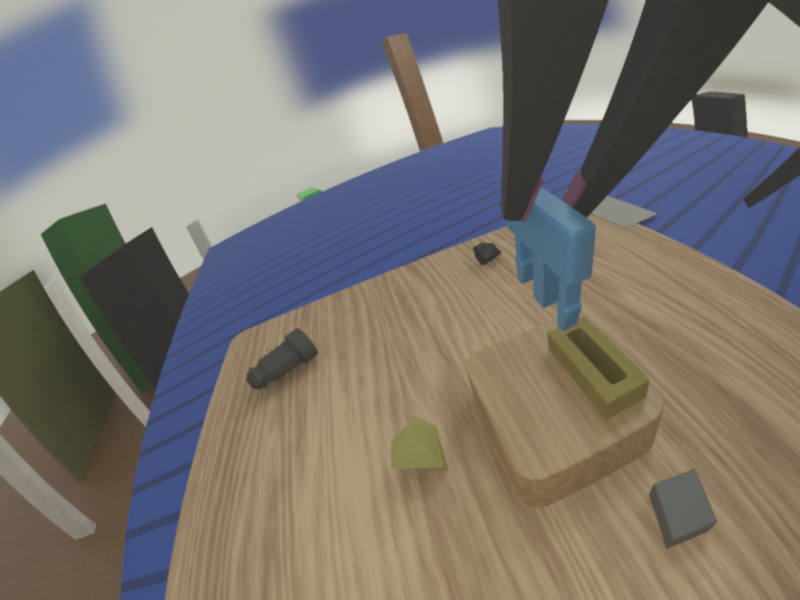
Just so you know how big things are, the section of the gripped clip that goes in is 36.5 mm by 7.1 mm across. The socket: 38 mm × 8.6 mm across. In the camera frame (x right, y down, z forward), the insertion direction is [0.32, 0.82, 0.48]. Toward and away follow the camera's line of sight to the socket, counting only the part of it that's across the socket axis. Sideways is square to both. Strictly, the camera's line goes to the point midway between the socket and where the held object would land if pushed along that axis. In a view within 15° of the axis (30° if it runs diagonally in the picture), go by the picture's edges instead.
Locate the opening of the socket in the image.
[595, 353]
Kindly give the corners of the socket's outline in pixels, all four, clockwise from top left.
[564, 334], [580, 327], [629, 376], [611, 385]
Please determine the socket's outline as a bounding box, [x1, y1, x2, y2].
[564, 327, 629, 385]
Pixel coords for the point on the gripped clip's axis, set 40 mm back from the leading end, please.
[545, 207]
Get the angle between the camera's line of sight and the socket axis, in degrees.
47°
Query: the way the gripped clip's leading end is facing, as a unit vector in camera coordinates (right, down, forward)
[0.25, 0.72, 0.64]
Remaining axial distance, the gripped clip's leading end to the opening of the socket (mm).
30 mm
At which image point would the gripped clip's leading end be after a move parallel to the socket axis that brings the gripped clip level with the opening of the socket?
[551, 357]
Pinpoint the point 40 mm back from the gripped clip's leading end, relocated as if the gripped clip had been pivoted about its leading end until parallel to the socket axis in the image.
[530, 200]
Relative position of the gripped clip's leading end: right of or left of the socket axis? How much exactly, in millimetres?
left, 19 mm
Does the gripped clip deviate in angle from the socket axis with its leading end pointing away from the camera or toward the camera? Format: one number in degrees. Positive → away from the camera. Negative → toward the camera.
9
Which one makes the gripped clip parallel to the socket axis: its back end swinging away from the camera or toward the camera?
away
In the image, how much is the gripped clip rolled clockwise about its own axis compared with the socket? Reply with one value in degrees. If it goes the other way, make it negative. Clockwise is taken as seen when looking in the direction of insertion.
-3
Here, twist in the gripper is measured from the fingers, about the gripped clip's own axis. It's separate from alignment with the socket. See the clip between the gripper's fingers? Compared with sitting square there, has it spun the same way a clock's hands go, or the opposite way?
It has spun the opposite way to a clock's hands, by 15°.
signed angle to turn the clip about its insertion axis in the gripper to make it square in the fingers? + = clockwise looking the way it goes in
+15°
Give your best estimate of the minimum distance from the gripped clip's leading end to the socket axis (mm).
19 mm
